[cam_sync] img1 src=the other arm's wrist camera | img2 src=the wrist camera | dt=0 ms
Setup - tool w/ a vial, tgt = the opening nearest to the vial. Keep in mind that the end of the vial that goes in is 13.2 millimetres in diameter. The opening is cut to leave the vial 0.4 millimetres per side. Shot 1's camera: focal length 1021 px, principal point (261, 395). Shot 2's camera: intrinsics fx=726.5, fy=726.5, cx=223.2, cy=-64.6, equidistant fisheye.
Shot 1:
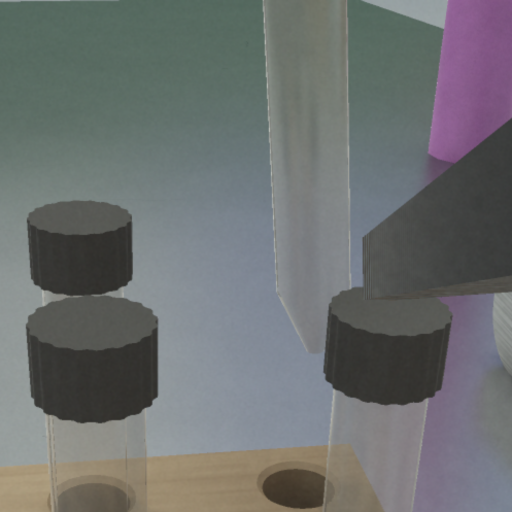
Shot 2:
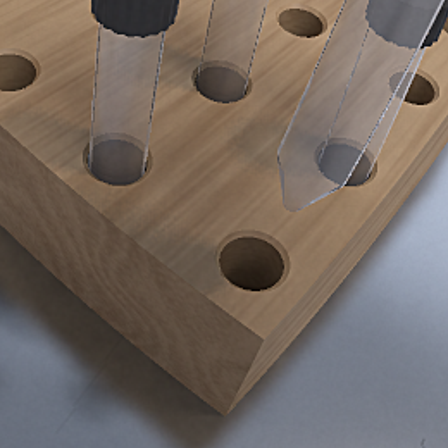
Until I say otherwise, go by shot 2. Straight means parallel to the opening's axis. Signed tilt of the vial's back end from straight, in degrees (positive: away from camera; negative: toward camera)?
+4°
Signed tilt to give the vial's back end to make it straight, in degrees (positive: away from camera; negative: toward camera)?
-4°
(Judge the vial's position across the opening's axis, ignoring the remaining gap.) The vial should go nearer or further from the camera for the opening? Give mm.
Further, 3.6 mm.
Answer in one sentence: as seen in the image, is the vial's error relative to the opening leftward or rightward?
Its error is rightward.
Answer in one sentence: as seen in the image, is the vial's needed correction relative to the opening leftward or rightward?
Its needed correction is leftward.
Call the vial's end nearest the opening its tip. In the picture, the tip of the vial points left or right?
left
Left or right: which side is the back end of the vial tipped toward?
Right
